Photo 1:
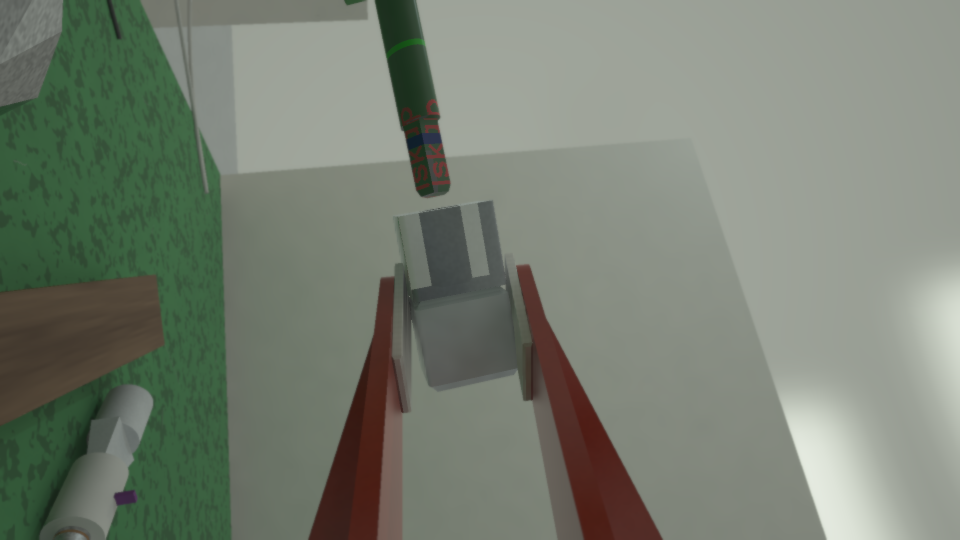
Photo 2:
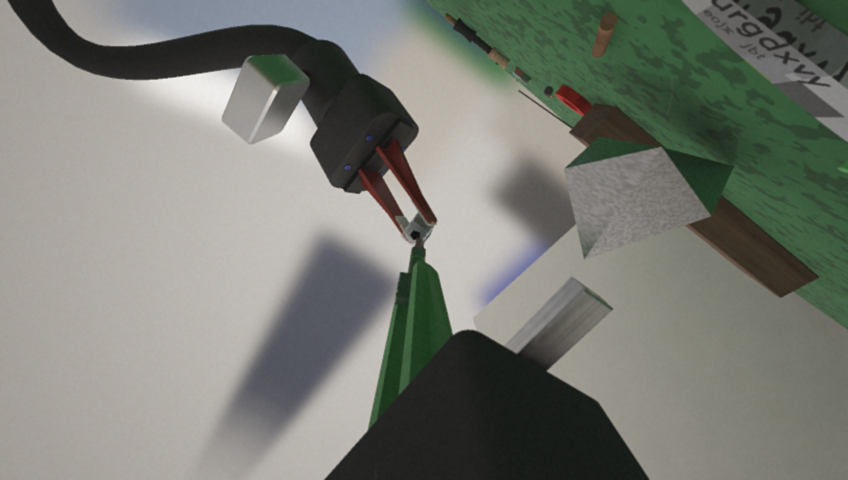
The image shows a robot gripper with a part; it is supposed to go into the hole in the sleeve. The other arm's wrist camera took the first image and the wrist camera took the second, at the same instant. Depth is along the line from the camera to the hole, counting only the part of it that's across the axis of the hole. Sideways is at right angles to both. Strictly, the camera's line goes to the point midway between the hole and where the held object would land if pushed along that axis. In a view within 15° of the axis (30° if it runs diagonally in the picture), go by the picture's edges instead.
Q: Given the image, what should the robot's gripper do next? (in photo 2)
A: Tilt the part's rear end 9° left, pivoting on its tip. Turn it 27° clockwise, as seen from its rear end. Move the part 0.0047 m left and 0.0008 m towards the camera. Then guide it straight in.
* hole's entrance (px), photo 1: [440, 208]
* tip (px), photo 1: [435, 194]
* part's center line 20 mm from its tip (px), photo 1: [415, 97]
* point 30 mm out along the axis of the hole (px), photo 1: [412, 49]
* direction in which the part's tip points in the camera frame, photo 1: [0.20, 0.98, -0.04]
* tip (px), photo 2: [419, 240]
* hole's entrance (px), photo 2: [415, 235]
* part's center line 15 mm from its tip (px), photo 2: [418, 250]
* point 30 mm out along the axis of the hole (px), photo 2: [406, 251]
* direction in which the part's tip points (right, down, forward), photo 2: [0.04, -0.46, 0.89]
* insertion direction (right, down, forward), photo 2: [0.18, -0.37, 0.91]
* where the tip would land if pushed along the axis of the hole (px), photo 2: [420, 239]
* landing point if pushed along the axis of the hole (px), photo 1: [437, 208]
